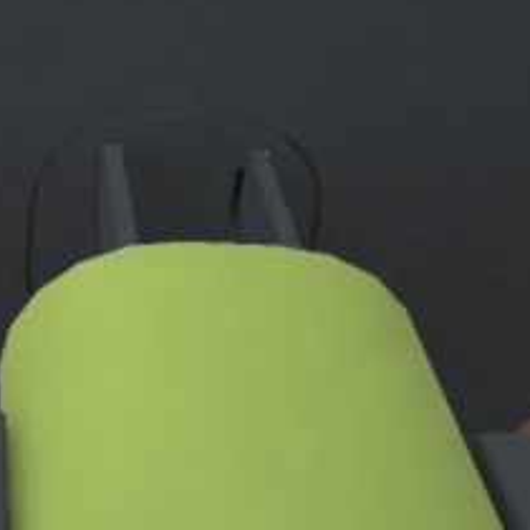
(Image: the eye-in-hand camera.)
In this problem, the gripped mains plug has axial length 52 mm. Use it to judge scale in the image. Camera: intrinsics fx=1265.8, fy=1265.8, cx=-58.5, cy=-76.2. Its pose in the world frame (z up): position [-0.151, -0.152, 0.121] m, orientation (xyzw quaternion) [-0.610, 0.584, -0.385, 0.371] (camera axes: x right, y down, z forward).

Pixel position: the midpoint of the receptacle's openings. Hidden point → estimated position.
[170, 241]

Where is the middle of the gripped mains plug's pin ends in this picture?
[172, 220]

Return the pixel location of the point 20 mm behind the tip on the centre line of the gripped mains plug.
[210, 389]

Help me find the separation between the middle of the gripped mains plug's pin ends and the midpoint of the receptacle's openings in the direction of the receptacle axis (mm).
4.8

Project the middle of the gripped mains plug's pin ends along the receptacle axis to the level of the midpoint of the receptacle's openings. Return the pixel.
[165, 187]

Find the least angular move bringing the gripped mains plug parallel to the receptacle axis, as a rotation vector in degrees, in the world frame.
[0, 0, 0]

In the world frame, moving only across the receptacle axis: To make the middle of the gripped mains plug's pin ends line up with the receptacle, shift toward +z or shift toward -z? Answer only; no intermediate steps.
-z

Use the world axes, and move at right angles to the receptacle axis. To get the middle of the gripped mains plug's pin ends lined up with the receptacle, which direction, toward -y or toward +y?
-y

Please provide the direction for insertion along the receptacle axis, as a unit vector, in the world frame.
[1.00, 0.00, 0.00]

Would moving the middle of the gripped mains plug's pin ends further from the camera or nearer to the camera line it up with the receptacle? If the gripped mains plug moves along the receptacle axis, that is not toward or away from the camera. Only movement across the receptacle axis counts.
further

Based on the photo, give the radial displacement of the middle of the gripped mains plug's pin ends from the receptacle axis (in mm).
6.3
